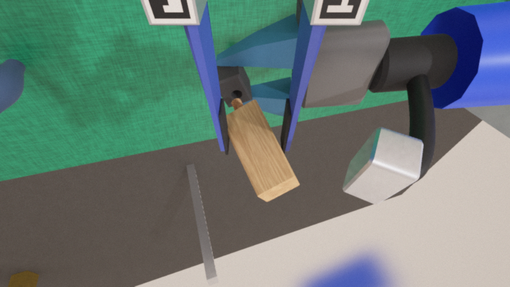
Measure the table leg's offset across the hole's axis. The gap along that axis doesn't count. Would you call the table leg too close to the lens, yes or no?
No
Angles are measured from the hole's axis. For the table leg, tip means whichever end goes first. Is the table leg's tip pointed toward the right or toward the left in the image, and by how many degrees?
Toward the left, 17°
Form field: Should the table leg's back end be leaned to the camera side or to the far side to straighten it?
The back end should be leaned 4° to the camera side.
